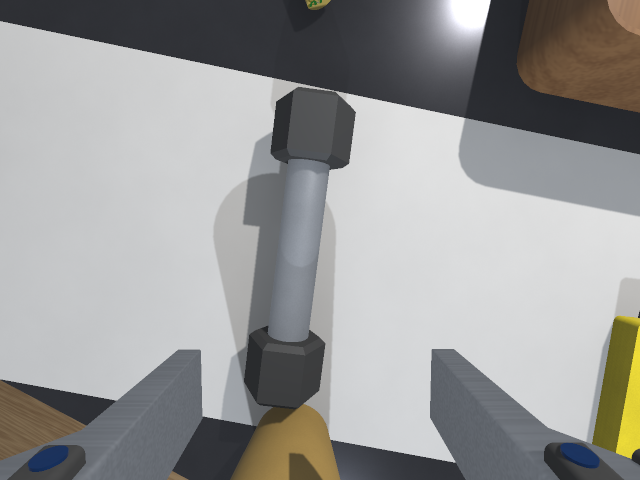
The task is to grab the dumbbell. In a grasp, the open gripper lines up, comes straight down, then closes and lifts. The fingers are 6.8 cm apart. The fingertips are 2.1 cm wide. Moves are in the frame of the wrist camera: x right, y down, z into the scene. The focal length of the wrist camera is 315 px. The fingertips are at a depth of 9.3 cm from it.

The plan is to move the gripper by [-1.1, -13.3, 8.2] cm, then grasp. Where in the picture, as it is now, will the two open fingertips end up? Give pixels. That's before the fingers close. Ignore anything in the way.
[238, 78] and [360, 79]

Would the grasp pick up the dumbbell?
No.
